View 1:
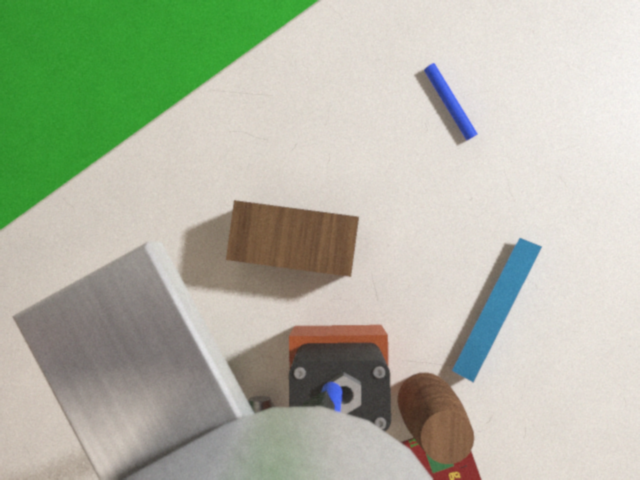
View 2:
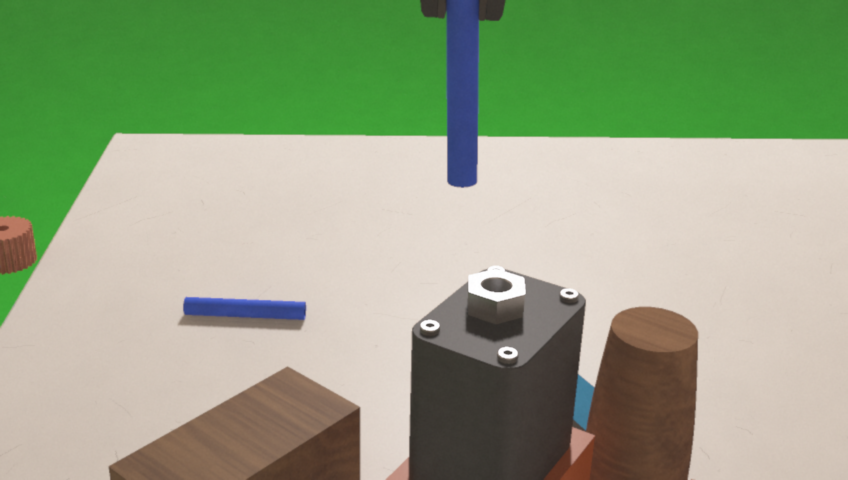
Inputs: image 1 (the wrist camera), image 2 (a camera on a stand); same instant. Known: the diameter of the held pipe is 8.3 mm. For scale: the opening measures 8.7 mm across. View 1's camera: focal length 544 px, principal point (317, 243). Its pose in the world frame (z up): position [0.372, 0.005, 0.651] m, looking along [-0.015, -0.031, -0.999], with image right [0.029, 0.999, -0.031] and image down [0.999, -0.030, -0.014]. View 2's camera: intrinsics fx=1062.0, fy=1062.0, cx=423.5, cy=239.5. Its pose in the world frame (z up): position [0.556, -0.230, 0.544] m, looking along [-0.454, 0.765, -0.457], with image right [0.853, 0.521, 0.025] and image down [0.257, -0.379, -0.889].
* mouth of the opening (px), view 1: (344, 395)
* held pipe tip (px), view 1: (331, 392)
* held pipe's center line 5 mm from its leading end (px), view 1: (331, 395)
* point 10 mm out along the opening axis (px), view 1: (344, 401)
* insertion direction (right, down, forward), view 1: [0.03, 0.01, 1.00]
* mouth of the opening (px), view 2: (496, 284)
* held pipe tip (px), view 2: (462, 181)
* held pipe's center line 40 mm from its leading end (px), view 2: (462, 38)
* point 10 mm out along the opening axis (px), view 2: (498, 253)
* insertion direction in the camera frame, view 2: [-0.03, 0.89, 0.46]
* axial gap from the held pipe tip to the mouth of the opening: 31.7 mm
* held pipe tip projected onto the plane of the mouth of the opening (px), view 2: (457, 282)
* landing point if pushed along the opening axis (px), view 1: (332, 374)
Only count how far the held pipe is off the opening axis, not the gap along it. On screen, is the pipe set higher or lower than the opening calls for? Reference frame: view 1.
higher
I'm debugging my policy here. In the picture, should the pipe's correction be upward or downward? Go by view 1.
Downward
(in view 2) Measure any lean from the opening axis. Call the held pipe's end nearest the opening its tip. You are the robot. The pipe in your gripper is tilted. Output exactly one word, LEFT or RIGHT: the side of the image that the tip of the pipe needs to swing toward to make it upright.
LEFT
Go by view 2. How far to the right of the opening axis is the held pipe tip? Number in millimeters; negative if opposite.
-11.1
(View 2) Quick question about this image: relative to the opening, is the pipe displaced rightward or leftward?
It's displaced leftward.
